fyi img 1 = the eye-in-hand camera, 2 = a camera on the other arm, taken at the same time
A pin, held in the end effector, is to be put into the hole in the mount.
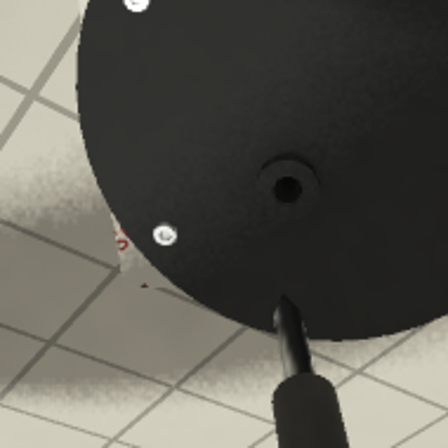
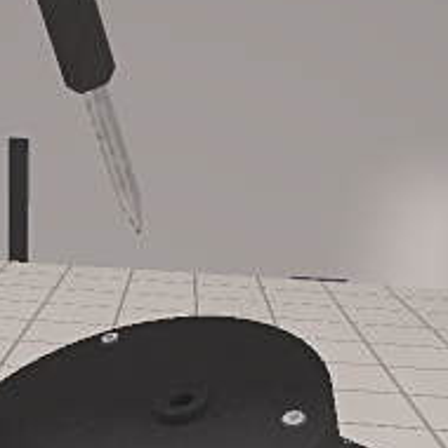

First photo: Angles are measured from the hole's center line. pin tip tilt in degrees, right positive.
-6
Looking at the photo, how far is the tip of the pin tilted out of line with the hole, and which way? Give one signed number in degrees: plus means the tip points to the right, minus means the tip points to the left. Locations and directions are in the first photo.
-6°
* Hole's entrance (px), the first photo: (287, 191)
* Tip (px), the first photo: (283, 295)
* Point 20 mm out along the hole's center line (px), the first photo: (287, 234)
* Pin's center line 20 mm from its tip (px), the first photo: (296, 358)
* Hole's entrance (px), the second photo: (181, 398)
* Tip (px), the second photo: (140, 234)
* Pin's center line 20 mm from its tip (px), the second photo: (110, 138)
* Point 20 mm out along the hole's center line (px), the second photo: (160, 326)
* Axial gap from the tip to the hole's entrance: 42.1 mm
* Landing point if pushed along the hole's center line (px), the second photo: (185, 397)
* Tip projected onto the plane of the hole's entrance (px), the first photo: (284, 195)
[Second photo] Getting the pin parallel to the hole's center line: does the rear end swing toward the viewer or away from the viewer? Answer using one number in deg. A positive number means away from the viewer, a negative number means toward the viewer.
-6
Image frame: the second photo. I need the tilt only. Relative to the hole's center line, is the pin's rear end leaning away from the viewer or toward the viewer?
Away
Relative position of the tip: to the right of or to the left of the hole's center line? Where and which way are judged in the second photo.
Right
